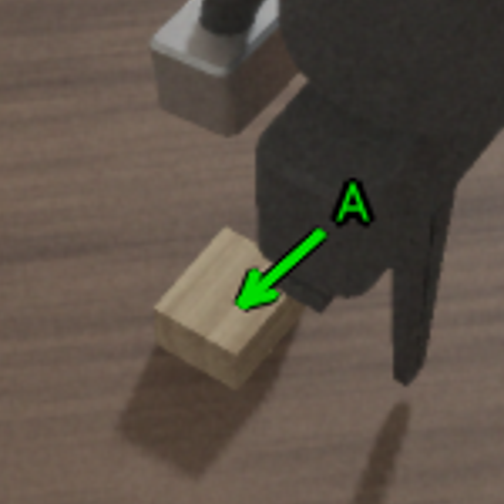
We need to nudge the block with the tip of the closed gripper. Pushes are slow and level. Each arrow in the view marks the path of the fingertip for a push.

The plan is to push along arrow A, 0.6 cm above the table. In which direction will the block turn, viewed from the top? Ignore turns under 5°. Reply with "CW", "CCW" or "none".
none
